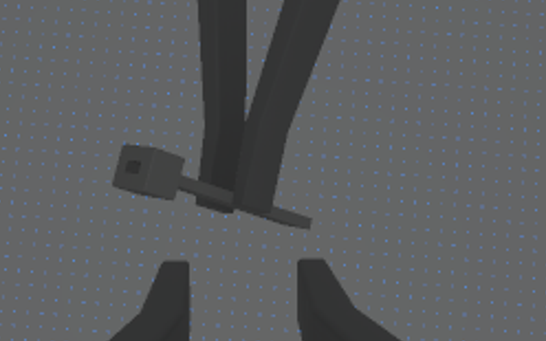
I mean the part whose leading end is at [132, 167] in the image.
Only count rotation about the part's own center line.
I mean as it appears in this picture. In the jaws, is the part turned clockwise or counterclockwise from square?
clockwise
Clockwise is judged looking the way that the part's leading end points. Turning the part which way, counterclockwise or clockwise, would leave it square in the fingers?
clockwise
